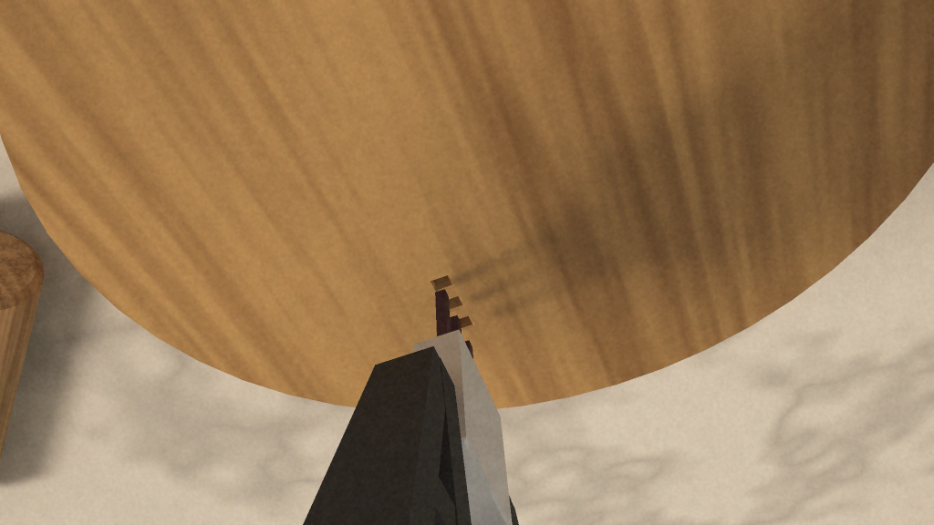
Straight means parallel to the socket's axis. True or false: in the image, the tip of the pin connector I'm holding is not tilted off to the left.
True
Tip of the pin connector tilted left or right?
Right
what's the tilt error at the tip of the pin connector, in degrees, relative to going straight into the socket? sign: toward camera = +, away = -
-14°
